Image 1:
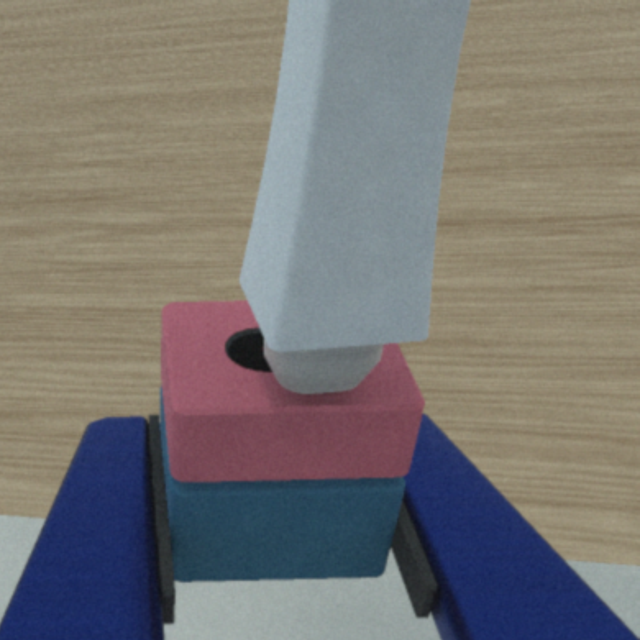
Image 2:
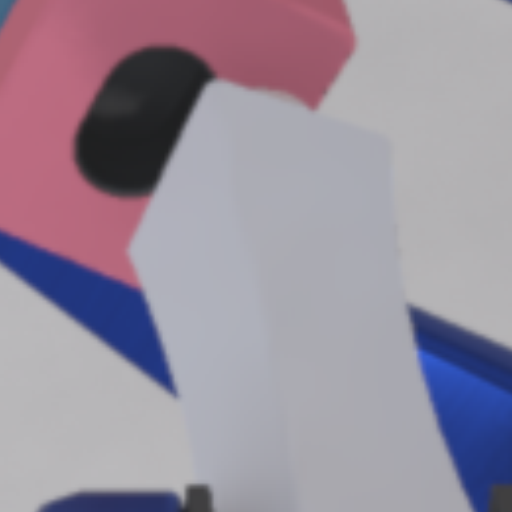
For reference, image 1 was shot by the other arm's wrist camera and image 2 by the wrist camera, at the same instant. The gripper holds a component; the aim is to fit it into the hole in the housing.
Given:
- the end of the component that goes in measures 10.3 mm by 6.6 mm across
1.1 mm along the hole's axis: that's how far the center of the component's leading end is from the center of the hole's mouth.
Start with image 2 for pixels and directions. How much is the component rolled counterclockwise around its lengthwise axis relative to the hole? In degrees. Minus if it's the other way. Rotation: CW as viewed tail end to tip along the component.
6
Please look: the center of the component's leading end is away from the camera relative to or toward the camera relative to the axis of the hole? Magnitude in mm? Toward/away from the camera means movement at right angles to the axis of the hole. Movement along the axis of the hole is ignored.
away, 2.1 mm
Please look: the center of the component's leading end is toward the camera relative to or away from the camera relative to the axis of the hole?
away
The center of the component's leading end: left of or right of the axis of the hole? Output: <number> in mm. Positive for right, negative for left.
6.0
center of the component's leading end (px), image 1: (318, 376)
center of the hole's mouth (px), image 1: (284, 348)
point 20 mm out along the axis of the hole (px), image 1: (307, 147)
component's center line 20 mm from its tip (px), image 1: (350, 164)
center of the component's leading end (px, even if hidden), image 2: (245, 142)
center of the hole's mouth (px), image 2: (145, 123)
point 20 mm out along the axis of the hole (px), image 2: (167, 290)
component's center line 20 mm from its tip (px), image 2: (282, 312)
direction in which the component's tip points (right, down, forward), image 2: [0.02, -0.57, 0.82]
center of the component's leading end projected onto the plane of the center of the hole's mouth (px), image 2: (243, 134)
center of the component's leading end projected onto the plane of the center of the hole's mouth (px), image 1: (317, 385)
